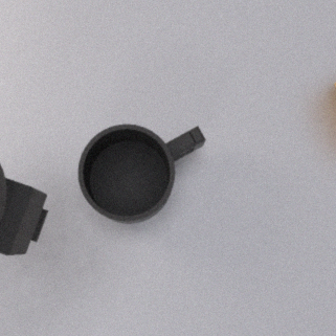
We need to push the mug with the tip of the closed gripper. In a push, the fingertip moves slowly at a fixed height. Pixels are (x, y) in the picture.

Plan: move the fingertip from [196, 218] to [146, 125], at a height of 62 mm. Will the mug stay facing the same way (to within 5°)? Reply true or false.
false
